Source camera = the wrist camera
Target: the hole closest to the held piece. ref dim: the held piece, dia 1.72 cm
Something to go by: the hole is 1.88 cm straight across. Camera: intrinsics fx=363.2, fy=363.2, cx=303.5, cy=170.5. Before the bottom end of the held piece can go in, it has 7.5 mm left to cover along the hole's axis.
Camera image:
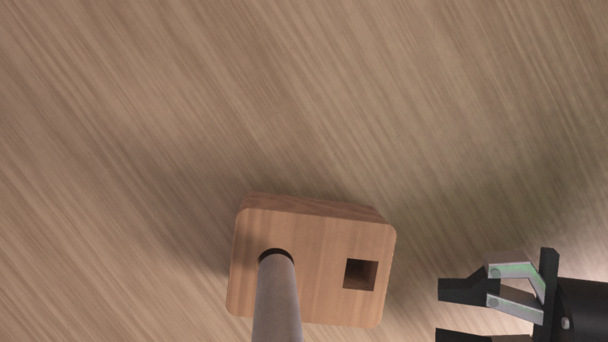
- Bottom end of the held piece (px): [276, 270]
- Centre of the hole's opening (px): [275, 265]
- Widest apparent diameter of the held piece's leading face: 36 px
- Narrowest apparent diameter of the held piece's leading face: 34 px
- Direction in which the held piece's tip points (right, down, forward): [-0.08, -0.16, 0.98]
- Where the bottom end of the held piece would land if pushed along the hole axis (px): [276, 264]

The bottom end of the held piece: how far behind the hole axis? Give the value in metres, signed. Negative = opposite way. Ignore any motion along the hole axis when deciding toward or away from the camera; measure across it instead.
-0.001

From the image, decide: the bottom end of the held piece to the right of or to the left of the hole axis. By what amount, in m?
0.001 m right

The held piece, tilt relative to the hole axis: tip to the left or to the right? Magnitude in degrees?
1° left

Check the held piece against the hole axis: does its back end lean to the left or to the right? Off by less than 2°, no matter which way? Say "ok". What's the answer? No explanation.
ok
